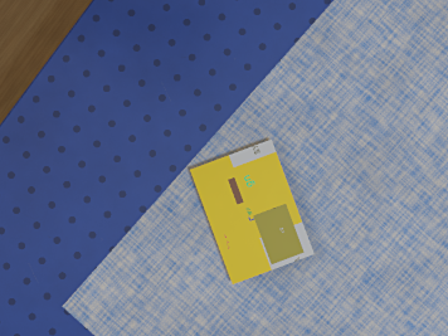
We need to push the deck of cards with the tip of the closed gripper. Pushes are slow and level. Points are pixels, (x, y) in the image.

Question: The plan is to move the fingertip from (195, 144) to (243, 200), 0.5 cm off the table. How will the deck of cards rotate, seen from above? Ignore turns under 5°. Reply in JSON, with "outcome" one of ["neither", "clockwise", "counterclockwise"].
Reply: {"outcome": "neither"}
